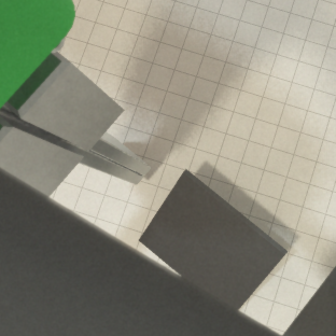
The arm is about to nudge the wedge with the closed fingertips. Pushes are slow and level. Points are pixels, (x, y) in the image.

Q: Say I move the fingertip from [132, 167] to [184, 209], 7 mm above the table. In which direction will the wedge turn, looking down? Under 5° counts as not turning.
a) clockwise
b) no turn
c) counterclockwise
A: b
